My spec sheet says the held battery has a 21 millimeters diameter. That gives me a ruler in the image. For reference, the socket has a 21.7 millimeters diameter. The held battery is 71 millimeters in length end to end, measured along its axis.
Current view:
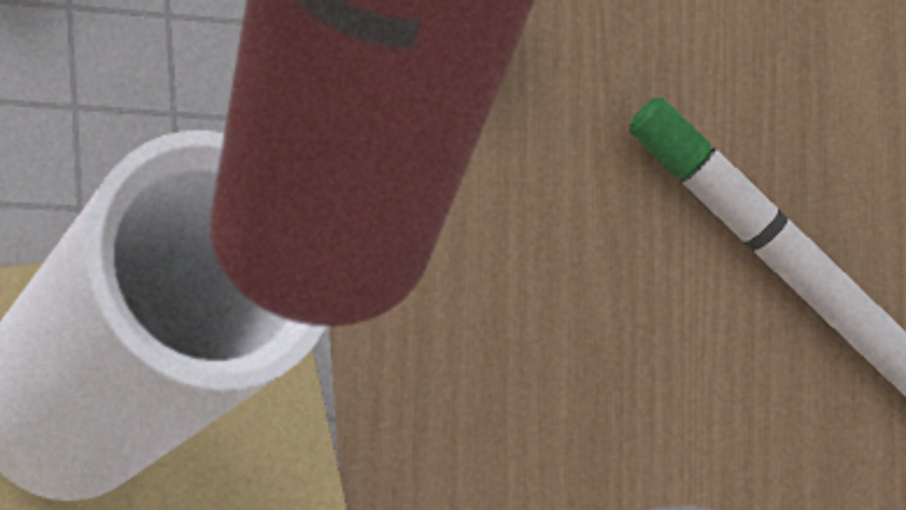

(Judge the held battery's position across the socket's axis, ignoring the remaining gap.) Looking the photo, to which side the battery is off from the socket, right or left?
Right

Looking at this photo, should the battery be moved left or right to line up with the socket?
It should be moved left.

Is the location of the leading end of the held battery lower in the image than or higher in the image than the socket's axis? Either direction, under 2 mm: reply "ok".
lower

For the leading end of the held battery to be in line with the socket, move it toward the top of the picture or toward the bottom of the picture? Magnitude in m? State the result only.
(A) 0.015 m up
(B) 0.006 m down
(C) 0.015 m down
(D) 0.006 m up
D

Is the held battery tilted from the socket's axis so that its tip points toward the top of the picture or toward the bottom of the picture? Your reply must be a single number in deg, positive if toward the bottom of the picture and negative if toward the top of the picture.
13

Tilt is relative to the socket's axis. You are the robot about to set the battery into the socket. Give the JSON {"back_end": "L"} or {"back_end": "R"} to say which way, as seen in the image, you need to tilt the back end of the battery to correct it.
{"back_end": "R"}

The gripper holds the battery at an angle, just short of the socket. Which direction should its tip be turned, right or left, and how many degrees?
Left, 14 degrees

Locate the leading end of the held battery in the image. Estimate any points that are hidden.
[320, 231]

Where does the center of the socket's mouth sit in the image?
[214, 259]

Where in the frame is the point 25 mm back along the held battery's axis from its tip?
[371, 50]

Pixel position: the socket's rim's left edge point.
[119, 249]

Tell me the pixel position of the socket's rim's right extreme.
[306, 268]

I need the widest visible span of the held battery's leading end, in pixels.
222 px

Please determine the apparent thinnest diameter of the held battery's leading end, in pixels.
187 px

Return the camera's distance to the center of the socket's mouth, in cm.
17.9 cm

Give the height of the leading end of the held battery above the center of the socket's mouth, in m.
0.024 m

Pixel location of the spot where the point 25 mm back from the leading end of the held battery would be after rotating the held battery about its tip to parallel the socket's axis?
[449, 121]

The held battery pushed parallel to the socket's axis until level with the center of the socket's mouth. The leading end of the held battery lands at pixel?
[228, 310]
